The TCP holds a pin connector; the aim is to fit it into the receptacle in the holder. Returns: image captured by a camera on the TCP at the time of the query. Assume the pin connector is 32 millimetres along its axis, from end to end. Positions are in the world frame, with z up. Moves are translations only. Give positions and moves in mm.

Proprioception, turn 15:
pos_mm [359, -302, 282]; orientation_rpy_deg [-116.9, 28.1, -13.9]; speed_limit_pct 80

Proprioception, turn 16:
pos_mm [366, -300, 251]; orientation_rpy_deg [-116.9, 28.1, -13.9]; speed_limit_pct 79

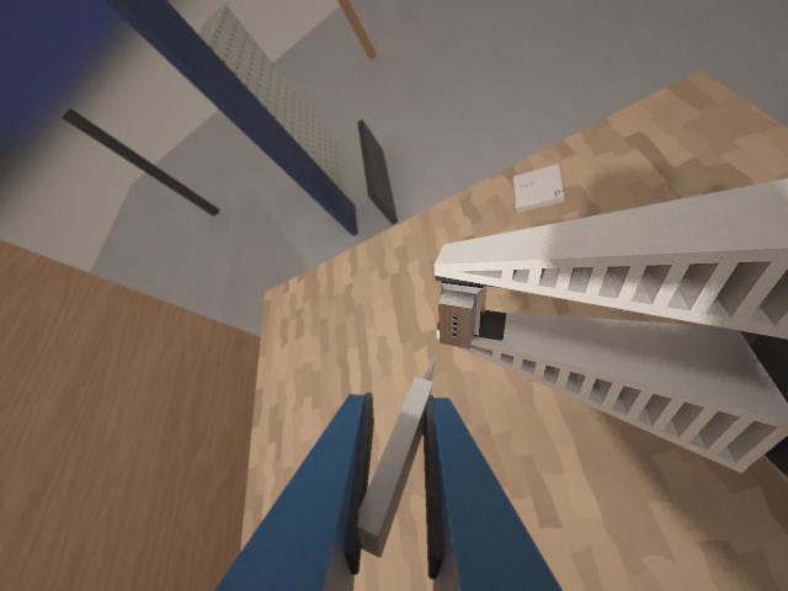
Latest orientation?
[-116.9, 28.1, -13.9]
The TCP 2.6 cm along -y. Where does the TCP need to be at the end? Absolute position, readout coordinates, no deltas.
[366, -326, 251]
